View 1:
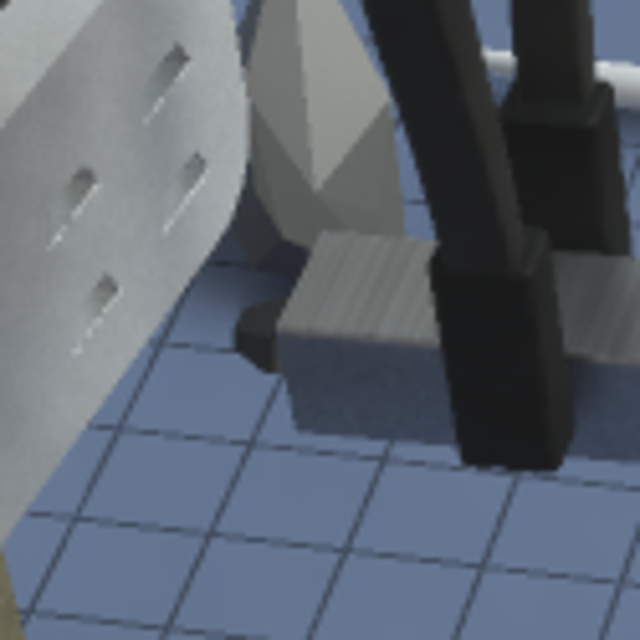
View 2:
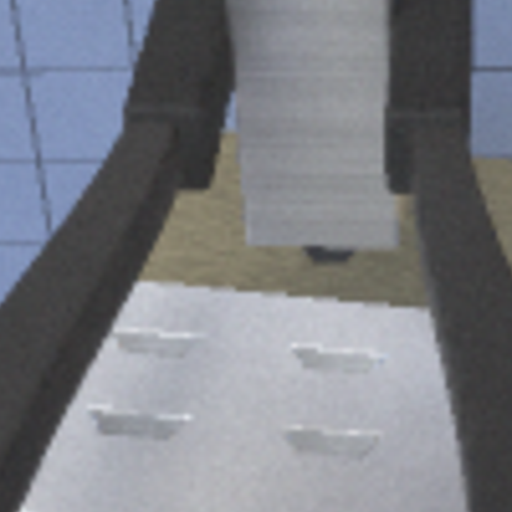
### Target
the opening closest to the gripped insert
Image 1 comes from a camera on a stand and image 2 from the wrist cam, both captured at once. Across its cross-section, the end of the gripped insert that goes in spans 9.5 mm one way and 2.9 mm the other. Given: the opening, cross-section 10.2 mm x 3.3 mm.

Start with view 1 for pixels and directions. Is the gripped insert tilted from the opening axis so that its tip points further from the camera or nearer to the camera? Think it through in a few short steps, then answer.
If it were straight, the gripped insert would be seen about 66° from end-on
It's seen about 70° from end-on
Its tail end leans 70 - 66 = 4° further from the camera, so its tip points nearer to the camera
Answer: nearer
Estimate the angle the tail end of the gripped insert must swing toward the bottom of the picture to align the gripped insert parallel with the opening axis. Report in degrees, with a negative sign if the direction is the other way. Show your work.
Tip at [239, 325]
30 mm back along its center line: [552, 353]
If it were straight, that would be at [541, 388]
The difference has a component of 36.5 px toward the top of the picture
At about 11.1 px/mm, that's 36.5 / 11.1 = 3.3 mm
Its tail end leans asin(3.3 / 30) = 6° that way, so its tip points toward the bottom of the picture
Answer: 6
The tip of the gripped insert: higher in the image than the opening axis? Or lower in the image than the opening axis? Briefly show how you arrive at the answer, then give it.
Tip at [239, 325], opening at [94, 308]
Gap along the axis ≈ 13.8 mm
Pushed straight in, it lands at [104, 297]
Its miss has a component of 12.9 px toward the top of the picture
Scale that way ≈ 10.87 px/mm
Offset = 12.9 / 10.87 = 1.2 mm
Answer: higher
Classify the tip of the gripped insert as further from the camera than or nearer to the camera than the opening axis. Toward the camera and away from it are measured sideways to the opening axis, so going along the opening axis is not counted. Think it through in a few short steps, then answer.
View 1: tip at [239, 325], opening at [94, 308]
View 2: tip at [329, 257], opening at [337, 360]
Let g be the gap along the axis, d the offset away from view 1's camera, and s the offset downward in view 1
s ≈ -1.2 mm
In view 1 it looks 13.1 mm out along the axis: 0.9 g + 0.44 d = 13.1
In view 2 it looks -2.0 mm across the axis (right is positive): -0.75 d + 0.66 s = -2.0
Solving: g = 13.8 mm, d = 1.6 mm
Answer: further
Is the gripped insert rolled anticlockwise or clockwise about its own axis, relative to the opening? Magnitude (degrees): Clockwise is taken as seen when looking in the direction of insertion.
clockwise, 1°
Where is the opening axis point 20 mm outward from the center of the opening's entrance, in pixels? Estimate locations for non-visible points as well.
[292, 349]
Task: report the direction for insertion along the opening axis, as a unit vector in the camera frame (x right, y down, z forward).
[-0.95, -0.23, 0.21]
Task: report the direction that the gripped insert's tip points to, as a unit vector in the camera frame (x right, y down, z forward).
[-0.98, -0.11, 0.16]
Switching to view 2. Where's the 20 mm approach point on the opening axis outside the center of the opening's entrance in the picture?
[354, 214]
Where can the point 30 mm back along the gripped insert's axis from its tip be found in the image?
[317, 19]
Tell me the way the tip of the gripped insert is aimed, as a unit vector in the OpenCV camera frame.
[-0.02, 0.82, 0.57]
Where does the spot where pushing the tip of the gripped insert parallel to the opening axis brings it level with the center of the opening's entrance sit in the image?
[319, 356]
